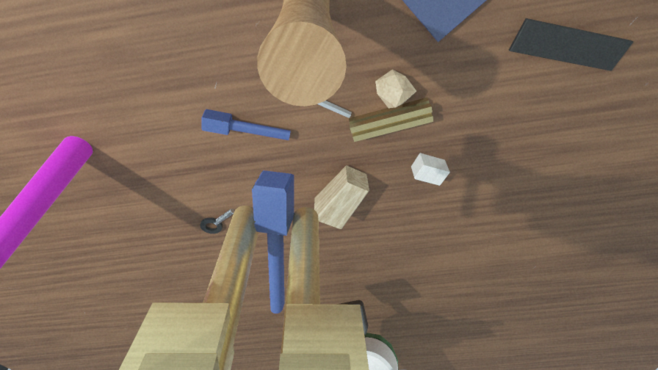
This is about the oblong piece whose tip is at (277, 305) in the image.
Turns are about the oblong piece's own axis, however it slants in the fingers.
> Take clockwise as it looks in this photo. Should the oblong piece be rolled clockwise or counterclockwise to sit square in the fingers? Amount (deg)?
10.1 degrees counterclockwise
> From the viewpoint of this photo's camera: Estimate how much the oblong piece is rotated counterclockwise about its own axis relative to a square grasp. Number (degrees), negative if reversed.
-10.1
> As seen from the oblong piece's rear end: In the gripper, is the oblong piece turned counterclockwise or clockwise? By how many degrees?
10.1 degrees clockwise
